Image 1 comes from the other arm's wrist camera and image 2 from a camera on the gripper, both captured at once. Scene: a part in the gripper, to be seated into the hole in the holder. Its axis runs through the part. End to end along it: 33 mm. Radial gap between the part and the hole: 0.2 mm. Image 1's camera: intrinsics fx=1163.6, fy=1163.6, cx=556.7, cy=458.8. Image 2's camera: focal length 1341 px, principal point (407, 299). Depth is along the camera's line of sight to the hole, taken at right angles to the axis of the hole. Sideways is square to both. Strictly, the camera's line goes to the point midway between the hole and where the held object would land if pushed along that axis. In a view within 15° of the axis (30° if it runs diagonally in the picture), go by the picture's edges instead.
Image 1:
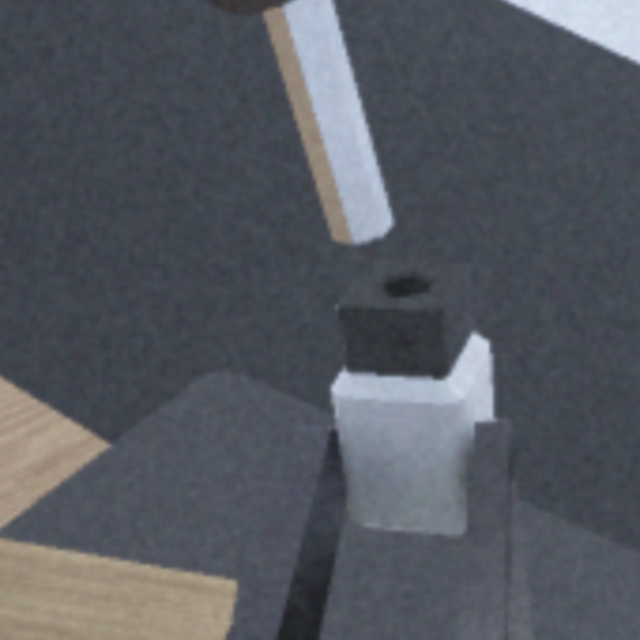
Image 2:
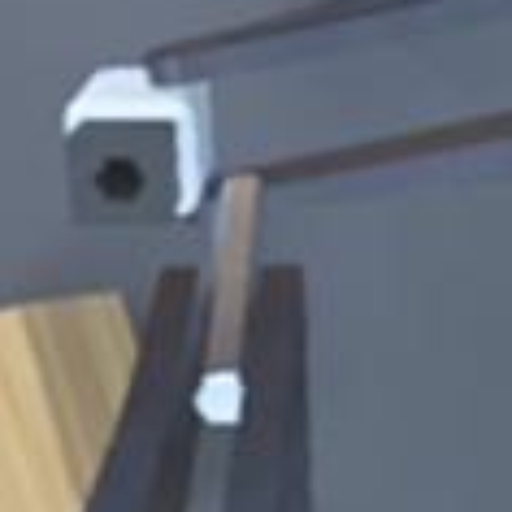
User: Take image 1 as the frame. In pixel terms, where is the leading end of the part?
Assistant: (364, 234)

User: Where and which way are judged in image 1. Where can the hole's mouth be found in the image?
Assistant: (405, 284)

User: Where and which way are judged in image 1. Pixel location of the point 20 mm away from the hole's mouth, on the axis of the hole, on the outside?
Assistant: (382, 57)

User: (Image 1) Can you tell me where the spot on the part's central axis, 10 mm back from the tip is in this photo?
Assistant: (326, 104)

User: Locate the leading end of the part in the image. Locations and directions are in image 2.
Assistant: (245, 194)

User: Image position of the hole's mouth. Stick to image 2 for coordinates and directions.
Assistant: (119, 181)

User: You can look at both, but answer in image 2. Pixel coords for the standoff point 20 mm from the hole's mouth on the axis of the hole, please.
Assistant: (80, 249)

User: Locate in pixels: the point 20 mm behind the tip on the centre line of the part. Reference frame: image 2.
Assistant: (233, 306)

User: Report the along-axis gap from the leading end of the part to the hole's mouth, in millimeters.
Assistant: 10.1 mm

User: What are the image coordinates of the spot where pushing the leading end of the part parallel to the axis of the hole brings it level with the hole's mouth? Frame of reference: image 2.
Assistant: (253, 163)

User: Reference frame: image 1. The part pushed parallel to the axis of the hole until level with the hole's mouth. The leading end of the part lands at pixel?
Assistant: (378, 354)

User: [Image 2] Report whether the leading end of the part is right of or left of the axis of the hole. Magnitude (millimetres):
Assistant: right, 11.6 mm

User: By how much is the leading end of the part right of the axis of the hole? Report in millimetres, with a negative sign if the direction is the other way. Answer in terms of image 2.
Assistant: 11.6

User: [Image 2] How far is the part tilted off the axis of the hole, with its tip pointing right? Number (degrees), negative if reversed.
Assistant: -6

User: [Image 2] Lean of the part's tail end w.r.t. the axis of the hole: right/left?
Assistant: right

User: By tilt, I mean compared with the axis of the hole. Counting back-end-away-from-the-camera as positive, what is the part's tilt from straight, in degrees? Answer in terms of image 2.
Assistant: 8 degrees

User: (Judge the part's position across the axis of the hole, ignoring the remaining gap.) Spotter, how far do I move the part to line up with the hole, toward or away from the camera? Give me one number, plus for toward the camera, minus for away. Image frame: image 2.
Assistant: -7.5 mm

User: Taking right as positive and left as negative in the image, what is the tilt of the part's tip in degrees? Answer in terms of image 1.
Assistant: 9°
